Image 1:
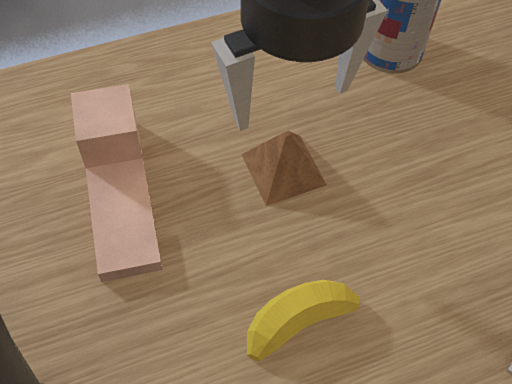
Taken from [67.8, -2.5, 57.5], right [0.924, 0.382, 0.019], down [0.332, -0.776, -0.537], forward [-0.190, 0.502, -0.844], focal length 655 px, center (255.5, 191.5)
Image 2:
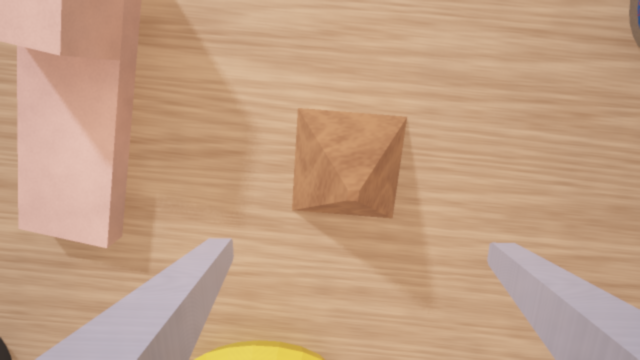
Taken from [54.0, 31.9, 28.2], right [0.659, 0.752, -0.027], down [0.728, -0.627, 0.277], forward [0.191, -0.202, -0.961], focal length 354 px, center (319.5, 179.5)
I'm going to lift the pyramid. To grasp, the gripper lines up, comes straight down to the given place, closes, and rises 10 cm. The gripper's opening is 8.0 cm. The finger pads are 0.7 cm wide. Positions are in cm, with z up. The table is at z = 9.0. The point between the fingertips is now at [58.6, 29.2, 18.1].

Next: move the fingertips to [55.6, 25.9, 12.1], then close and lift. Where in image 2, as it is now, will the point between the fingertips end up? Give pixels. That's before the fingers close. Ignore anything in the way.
[258, 189]

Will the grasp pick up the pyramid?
No.

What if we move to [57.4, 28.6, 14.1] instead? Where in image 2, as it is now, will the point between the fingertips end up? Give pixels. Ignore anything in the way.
[323, 195]

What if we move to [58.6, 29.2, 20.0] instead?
[364, 284]
